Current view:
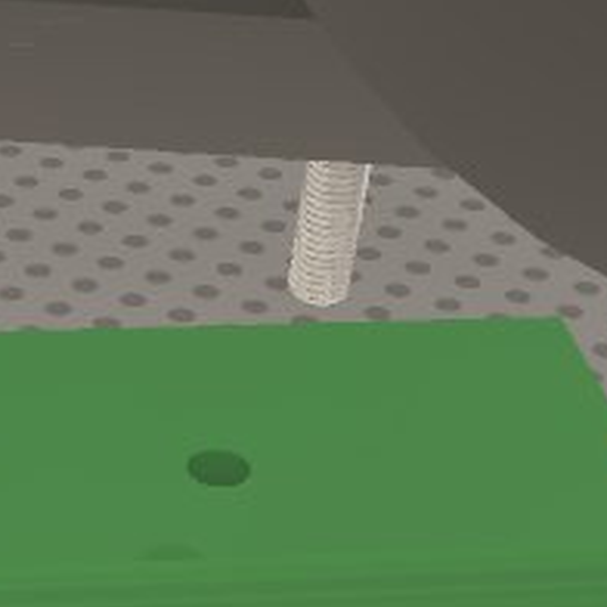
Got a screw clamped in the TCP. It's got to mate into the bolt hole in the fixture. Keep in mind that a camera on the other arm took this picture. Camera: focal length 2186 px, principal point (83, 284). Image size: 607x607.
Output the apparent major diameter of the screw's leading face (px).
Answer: 59
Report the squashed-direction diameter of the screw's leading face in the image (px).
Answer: 36
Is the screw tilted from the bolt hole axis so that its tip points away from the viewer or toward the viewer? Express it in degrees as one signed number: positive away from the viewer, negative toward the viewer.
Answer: 8
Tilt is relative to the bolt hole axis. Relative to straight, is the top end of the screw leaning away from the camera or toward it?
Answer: It leans 8 degrees toward the camera.
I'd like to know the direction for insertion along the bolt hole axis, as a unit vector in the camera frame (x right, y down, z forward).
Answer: [-0.04, 0.86, 0.50]
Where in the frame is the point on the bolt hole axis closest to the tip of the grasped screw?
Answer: (233, 291)
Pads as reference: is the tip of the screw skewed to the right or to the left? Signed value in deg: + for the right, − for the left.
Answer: 0
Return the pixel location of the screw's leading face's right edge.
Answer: (347, 291)
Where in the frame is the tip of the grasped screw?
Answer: (317, 287)
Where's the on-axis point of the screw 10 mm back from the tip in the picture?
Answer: (328, 225)
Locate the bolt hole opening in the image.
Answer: (218, 468)
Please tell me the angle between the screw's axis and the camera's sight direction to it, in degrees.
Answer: 53
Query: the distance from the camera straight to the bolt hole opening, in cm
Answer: 29.7 cm
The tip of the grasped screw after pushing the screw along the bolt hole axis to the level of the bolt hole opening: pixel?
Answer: (299, 463)
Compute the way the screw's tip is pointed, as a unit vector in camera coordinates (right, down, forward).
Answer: [-0.06, 0.78, 0.62]
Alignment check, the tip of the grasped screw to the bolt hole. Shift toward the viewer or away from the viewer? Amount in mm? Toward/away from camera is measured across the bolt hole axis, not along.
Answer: 3.0 mm toward
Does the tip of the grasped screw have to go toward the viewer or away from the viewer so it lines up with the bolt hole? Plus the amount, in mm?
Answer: 3.0 mm toward
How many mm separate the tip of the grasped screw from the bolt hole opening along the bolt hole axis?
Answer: 27.7 mm
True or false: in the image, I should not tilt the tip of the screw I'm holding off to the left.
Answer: True
